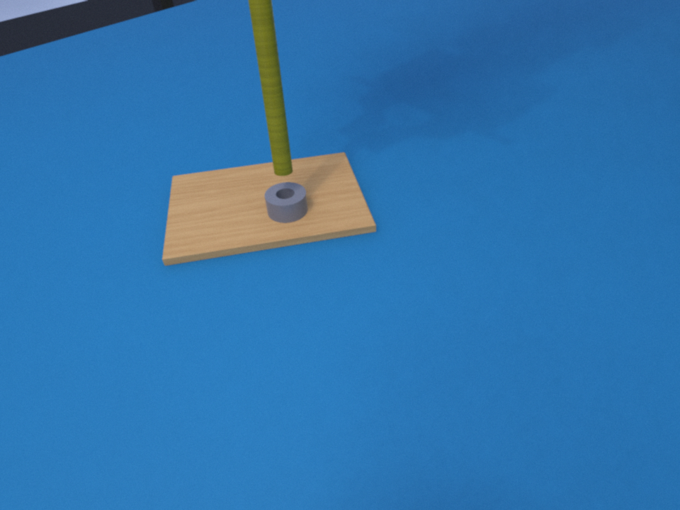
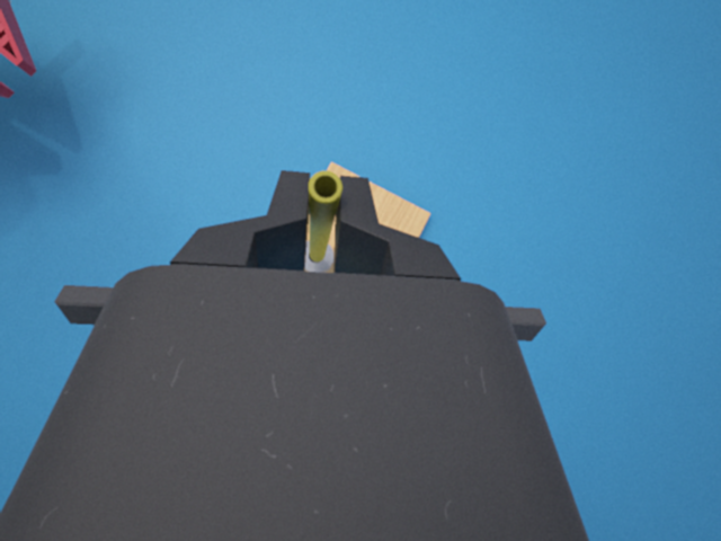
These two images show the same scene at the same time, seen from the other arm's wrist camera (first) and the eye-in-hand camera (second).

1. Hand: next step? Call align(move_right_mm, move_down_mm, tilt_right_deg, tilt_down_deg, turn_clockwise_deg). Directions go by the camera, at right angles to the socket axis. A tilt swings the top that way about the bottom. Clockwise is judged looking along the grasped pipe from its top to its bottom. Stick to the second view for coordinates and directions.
align(-1.2, -1.5, -4, -2, 0)
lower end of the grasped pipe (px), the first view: (283, 171)
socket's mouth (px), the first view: (285, 193)
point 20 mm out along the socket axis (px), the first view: (280, 160)
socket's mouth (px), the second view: (316, 255)
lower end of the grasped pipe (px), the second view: (317, 254)
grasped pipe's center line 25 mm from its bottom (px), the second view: (318, 247)
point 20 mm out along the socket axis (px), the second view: (314, 249)
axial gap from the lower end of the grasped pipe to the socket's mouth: 12 mm
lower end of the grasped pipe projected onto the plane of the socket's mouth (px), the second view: (318, 257)
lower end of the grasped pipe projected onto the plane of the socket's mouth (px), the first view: (286, 191)
